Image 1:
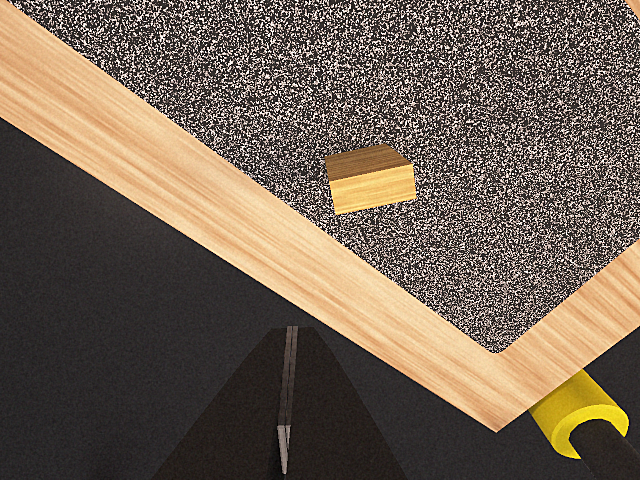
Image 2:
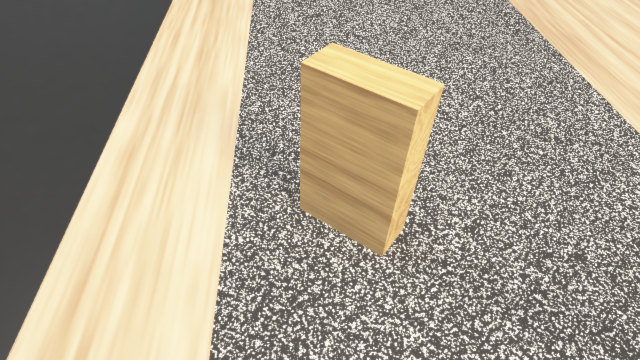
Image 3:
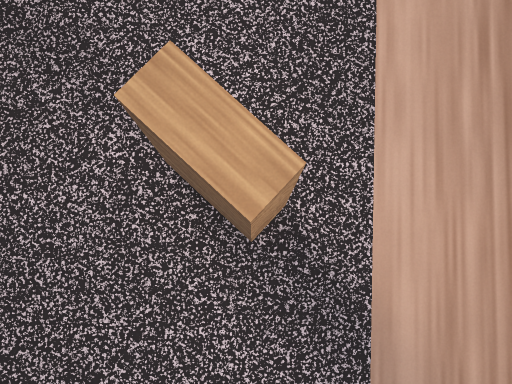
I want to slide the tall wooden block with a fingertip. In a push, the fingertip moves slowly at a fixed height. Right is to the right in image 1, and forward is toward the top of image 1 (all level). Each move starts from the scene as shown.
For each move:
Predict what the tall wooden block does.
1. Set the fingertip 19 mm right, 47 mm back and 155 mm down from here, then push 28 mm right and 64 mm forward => It starts to tip over.
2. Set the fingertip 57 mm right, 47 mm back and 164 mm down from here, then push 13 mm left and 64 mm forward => It starts to tip over.
